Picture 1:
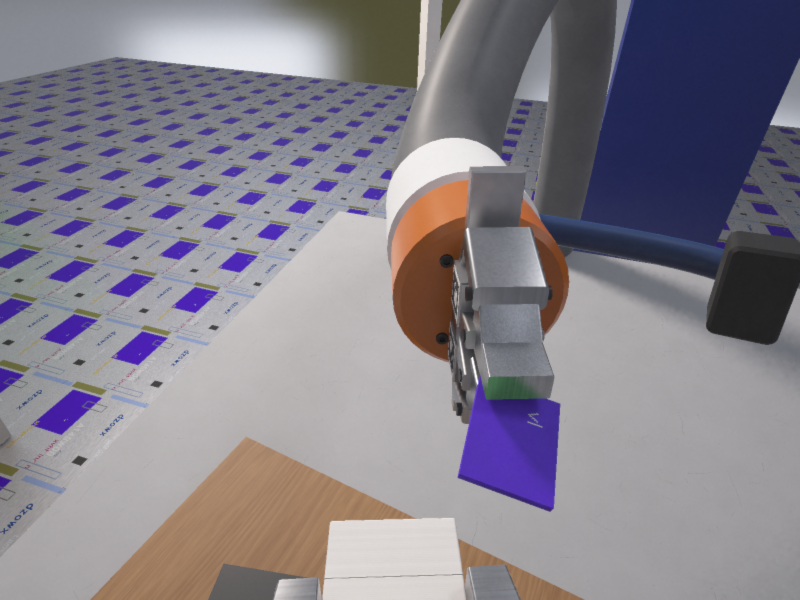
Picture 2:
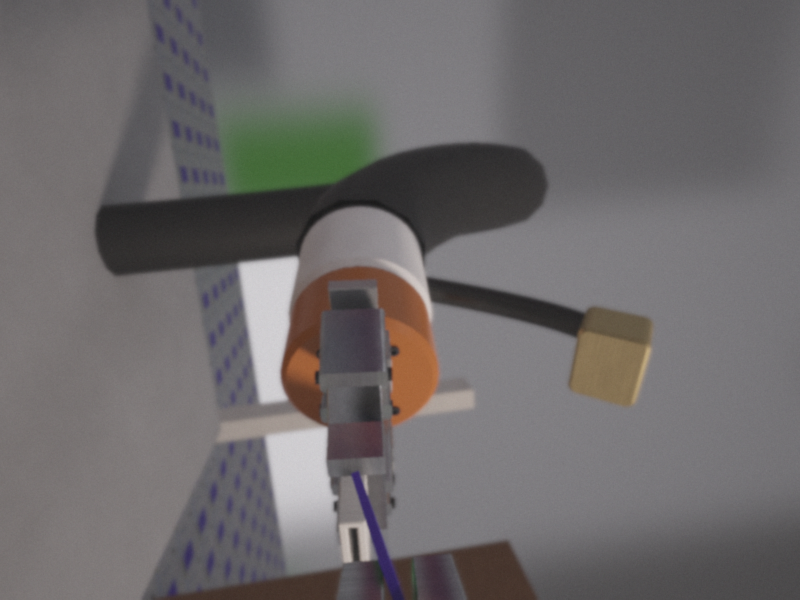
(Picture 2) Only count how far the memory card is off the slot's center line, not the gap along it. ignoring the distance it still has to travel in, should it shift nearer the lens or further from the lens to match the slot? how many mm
further from the lens, 27.8 mm
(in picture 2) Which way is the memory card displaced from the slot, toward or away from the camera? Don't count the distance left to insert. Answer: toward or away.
toward
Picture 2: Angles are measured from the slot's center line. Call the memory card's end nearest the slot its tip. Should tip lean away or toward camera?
toward
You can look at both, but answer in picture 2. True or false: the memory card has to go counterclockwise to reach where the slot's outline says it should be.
False.
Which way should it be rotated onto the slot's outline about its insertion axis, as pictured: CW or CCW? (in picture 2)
CW
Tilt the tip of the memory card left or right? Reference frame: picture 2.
Right
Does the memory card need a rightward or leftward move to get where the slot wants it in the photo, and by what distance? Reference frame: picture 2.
Leftward, 3.7 mm
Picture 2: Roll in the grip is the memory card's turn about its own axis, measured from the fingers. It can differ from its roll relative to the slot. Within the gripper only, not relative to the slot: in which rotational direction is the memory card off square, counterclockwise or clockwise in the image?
Counterclockwise
